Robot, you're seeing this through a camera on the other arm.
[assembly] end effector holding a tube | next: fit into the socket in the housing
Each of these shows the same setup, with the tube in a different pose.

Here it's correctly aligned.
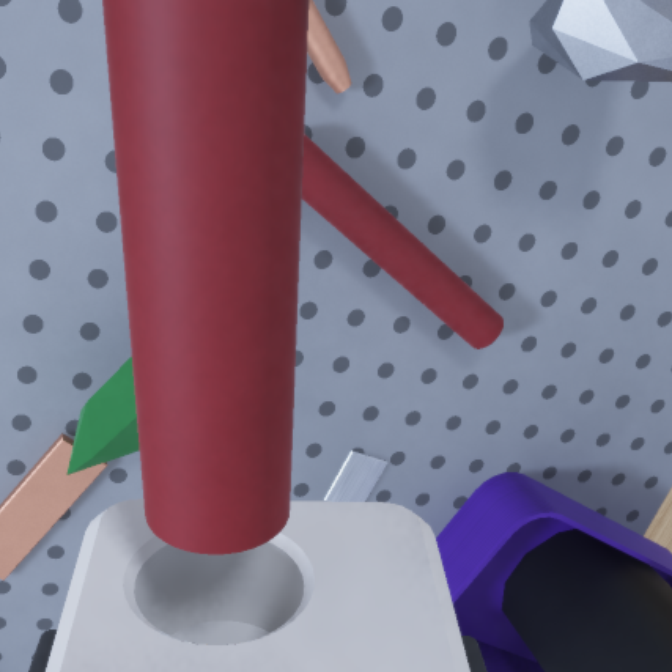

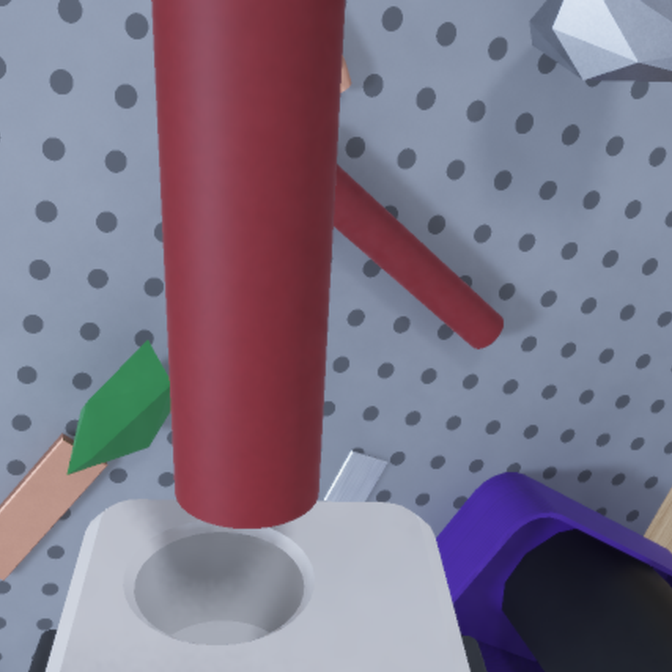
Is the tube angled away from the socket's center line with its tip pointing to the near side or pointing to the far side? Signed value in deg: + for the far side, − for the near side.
-3.9
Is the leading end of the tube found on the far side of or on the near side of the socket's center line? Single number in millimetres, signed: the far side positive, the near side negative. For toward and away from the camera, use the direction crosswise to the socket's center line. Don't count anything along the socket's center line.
2
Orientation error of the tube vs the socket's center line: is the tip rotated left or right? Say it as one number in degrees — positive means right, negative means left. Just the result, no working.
-0.1
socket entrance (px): (219, 576)
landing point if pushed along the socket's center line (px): (246, 567)
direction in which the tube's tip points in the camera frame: [0.00, 0.86, 0.51]

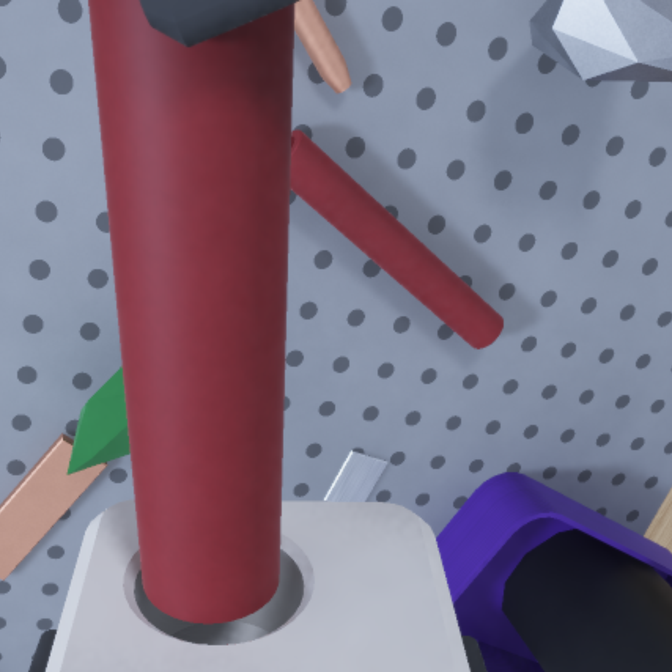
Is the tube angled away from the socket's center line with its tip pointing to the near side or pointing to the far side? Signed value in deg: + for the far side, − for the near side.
-0.1
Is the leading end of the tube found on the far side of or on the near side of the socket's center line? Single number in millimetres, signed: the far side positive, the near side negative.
0
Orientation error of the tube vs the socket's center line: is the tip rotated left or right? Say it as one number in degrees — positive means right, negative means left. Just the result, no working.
0.2
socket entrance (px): (219, 576)
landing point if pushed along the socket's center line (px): (211, 577)
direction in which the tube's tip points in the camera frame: [0.00, 0.82, 0.57]

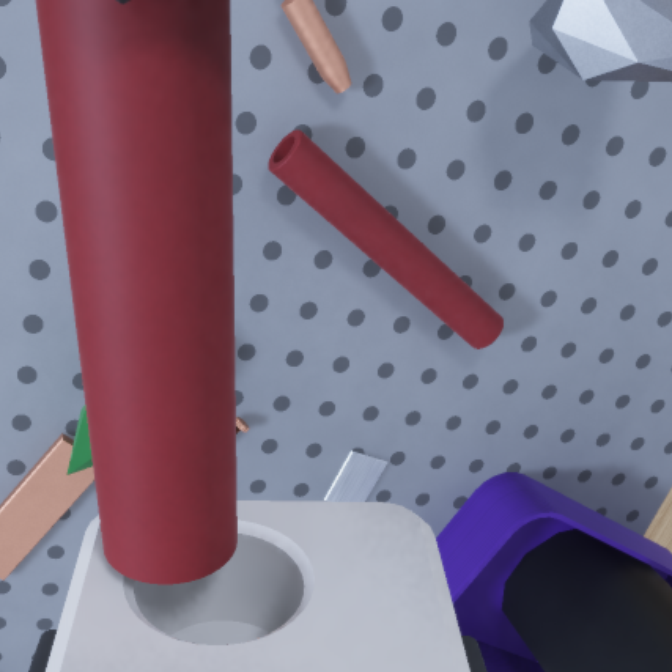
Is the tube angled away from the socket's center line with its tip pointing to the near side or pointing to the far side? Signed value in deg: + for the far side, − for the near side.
-1.0
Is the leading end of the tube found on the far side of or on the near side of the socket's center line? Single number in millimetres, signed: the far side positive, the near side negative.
5
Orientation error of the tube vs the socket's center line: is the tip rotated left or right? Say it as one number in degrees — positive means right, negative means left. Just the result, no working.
0.3
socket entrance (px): (219, 576)
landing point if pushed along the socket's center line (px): (171, 554)
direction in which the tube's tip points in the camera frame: [0.00, 0.83, 0.56]

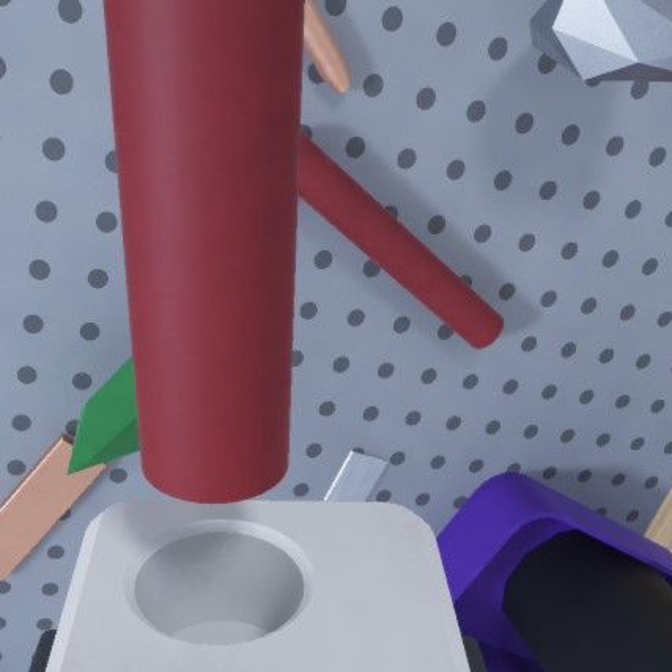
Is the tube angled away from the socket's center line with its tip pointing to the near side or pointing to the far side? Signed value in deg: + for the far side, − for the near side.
-0.1
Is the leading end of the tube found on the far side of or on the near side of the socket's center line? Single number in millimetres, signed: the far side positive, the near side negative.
2
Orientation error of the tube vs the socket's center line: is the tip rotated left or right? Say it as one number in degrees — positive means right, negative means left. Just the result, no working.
0.0
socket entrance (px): (219, 576)
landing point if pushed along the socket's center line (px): (217, 566)
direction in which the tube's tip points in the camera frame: [0.00, 0.82, 0.57]

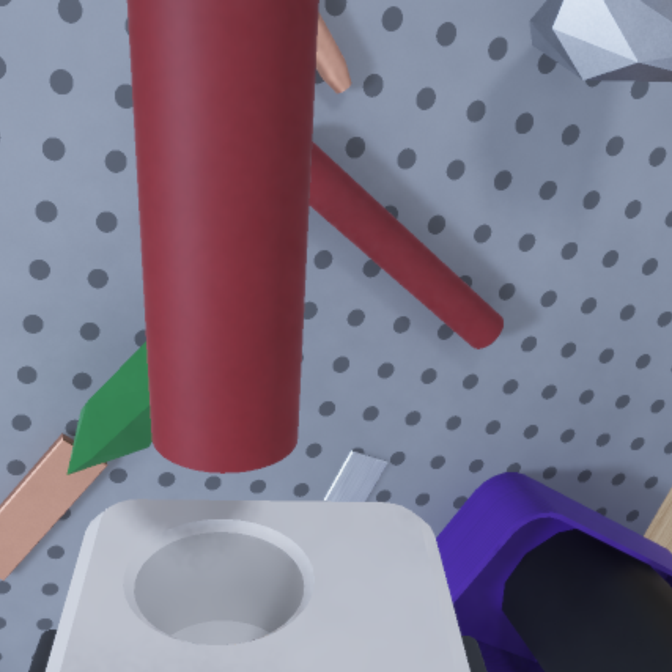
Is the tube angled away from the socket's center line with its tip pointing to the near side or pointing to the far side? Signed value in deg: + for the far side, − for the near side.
-2.3
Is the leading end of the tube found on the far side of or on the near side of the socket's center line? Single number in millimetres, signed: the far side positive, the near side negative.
4
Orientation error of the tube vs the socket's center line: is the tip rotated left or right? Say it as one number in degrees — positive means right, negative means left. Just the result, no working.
-0.6
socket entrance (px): (219, 576)
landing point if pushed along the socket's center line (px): (226, 554)
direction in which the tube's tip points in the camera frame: [-0.01, 0.84, 0.54]

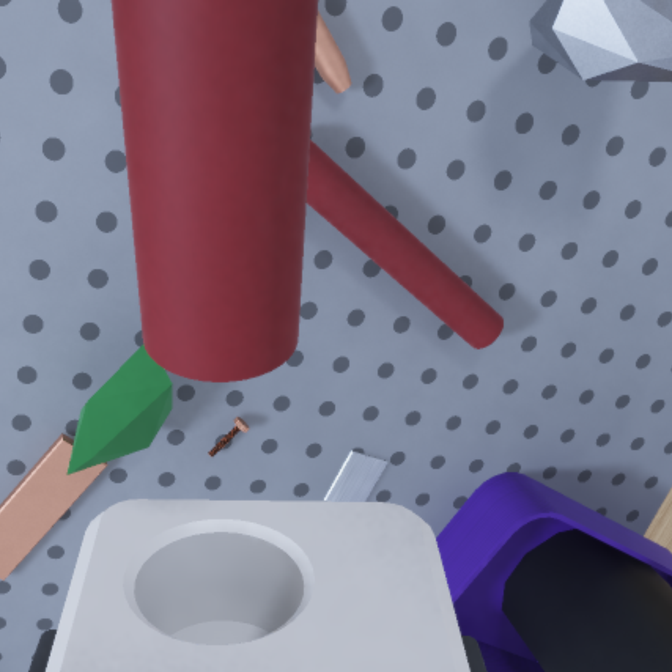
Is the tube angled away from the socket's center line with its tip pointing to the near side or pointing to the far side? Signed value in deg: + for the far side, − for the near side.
9.6
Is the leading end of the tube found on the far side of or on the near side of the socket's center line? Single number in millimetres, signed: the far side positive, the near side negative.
5
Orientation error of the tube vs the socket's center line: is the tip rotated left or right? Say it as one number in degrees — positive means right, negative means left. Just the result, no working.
0.0
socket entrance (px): (219, 576)
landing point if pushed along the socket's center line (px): (224, 549)
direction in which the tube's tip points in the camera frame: [-0.01, 0.71, 0.70]

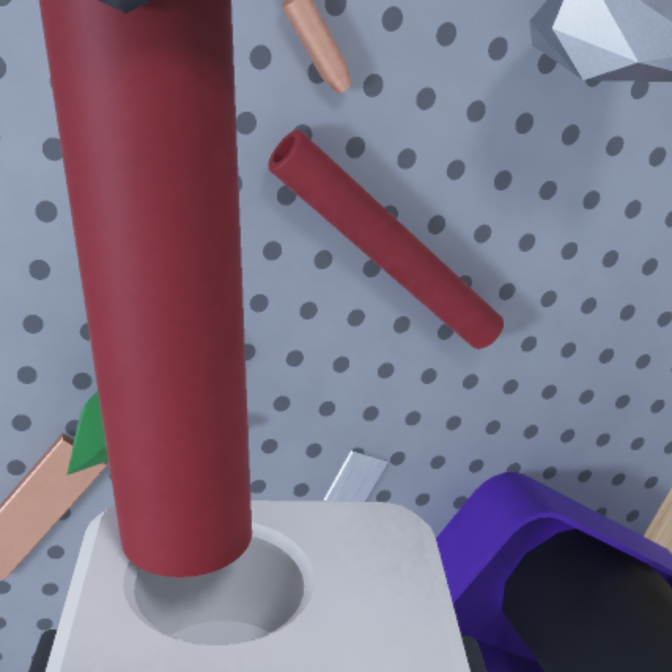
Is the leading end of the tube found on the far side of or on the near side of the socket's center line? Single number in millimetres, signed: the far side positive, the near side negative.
6
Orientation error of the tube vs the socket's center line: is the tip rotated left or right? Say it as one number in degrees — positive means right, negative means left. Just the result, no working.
2.1
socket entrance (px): (219, 576)
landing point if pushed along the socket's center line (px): (187, 544)
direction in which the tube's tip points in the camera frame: [0.03, 0.82, 0.57]
